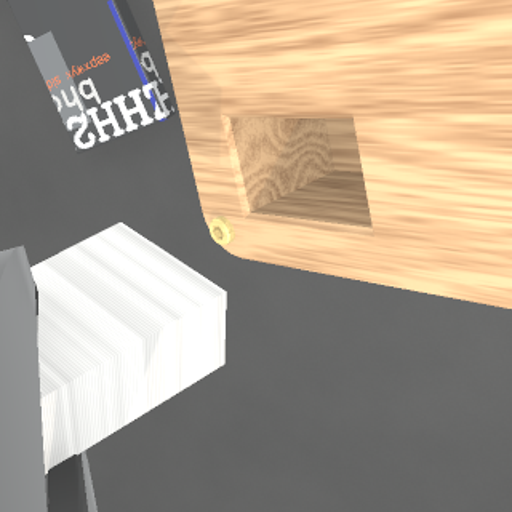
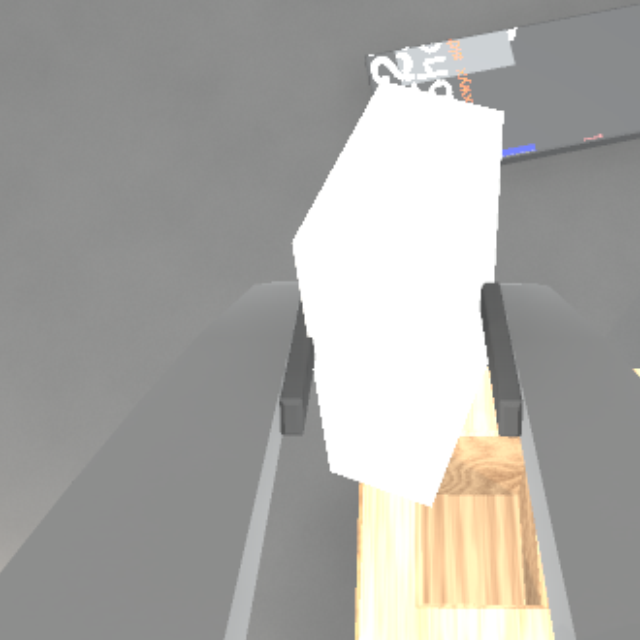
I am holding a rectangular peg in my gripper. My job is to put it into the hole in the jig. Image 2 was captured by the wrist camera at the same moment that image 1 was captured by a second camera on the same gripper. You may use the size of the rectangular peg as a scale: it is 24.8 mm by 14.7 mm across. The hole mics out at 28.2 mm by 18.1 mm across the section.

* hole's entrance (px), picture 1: (292, 171)
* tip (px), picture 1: (171, 291)
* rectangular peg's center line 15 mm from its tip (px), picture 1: (98, 331)
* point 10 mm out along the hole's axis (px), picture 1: (249, 192)
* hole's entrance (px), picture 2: (478, 513)
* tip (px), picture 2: (412, 412)
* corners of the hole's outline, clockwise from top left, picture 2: (420, 433), (529, 433), (541, 602), (421, 601)
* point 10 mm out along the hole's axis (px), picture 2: (481, 485)
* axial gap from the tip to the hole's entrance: 0.028 m
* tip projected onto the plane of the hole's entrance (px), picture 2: (411, 496)
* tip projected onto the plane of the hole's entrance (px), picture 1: (292, 228)
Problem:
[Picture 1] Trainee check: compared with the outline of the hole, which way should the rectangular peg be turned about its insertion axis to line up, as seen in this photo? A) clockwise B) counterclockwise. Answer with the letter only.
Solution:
B
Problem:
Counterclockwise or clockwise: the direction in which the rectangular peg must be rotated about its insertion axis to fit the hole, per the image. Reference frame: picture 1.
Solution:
counterclockwise
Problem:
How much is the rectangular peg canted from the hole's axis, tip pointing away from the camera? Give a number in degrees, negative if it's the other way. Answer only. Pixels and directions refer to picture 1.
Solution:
-1
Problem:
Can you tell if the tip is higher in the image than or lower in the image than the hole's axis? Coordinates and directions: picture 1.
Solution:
lower
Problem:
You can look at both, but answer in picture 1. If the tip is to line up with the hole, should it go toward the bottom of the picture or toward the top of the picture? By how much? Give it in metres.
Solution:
0.009 m up
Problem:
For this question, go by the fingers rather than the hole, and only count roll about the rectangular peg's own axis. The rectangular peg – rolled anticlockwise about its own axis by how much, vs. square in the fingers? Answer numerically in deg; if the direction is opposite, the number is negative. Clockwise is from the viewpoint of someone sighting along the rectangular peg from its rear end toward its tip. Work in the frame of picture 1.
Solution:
-21
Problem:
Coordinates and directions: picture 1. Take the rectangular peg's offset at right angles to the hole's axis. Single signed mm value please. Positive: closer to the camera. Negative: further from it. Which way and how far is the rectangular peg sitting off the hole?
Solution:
-7
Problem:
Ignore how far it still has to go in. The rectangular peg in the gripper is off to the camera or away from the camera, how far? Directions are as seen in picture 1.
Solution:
Away from the camera, 7 mm.
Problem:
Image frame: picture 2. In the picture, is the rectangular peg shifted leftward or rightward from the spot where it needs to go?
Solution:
It's shifted leftward.
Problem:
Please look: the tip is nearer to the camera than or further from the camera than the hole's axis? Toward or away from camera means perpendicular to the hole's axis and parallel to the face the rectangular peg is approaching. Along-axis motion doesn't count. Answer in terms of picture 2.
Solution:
further
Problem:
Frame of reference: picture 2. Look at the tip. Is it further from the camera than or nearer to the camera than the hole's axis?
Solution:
further
